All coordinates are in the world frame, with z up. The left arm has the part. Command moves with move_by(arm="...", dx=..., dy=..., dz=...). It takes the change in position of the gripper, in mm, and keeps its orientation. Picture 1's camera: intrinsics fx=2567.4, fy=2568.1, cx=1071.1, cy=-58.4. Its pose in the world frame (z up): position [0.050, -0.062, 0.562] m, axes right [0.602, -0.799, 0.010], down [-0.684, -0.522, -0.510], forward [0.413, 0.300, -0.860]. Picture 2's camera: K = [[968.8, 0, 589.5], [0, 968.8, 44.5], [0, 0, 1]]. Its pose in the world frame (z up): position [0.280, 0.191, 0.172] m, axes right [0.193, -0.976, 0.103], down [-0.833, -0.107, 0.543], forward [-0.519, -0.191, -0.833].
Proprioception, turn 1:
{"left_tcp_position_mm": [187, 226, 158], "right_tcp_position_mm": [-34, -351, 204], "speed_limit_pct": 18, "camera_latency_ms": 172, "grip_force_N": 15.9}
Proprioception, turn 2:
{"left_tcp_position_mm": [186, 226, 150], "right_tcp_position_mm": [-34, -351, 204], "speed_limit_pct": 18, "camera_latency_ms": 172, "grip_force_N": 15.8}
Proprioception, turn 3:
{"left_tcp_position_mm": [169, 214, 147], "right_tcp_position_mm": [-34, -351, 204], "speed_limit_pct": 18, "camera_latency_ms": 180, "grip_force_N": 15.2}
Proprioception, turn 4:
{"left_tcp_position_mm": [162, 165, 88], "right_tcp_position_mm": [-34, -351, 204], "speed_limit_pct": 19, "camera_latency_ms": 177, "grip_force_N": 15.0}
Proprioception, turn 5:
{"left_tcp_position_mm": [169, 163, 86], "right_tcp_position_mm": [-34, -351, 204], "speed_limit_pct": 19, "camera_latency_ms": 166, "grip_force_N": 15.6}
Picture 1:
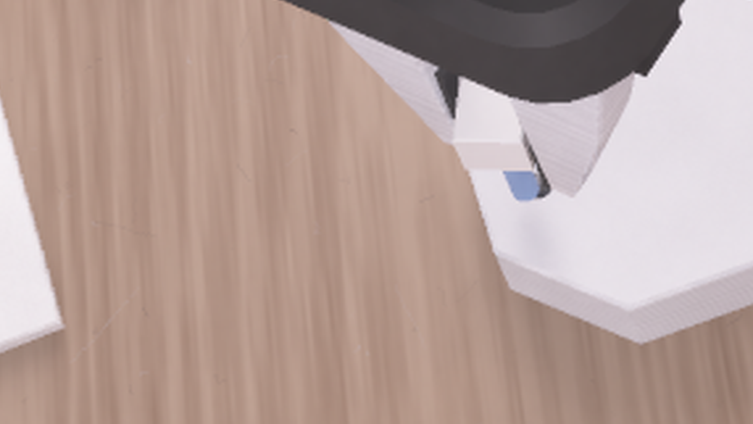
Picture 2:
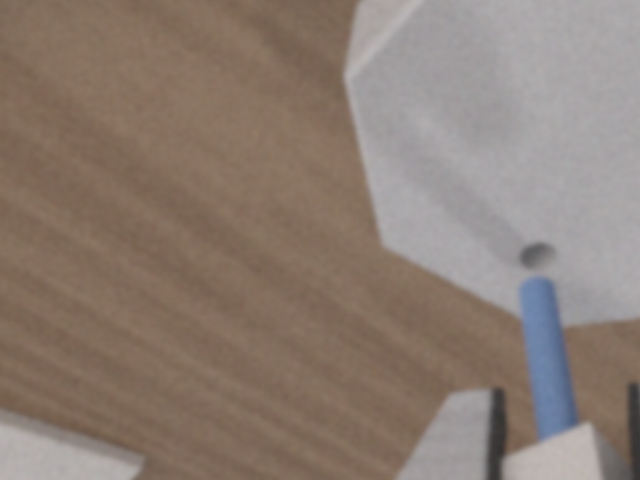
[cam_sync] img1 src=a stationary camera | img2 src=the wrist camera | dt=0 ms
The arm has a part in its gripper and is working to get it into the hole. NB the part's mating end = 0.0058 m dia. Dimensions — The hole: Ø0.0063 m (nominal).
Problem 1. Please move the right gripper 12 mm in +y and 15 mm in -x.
move_by(arm="right", dx=-15, dy=12, dz=0)
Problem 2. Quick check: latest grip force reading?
15.6 N
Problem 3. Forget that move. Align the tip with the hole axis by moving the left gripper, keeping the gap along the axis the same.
move_by(arm="left", dx=3, dy=0, dz=0)
